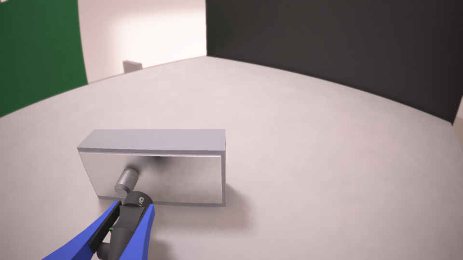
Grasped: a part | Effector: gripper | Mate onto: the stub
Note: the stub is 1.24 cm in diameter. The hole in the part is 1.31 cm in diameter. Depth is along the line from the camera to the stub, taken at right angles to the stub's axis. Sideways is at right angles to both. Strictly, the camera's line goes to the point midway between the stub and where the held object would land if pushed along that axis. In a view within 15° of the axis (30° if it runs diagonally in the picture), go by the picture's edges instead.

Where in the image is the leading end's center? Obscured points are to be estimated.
[139, 201]
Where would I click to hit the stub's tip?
[121, 192]
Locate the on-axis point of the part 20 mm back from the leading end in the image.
[131, 224]
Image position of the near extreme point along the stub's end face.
[123, 189]
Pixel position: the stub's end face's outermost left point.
[116, 189]
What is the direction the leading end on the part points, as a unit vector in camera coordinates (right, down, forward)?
[-0.06, -0.41, 0.91]
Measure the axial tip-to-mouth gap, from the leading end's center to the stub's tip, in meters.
0.0013 m
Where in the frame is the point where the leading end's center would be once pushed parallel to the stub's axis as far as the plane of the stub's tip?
[140, 200]
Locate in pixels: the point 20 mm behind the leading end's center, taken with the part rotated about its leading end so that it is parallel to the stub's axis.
[130, 225]
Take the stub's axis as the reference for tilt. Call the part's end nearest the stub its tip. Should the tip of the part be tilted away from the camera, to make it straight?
No
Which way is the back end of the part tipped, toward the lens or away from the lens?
Toward the lens
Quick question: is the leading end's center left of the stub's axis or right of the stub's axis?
right
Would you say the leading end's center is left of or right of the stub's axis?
right
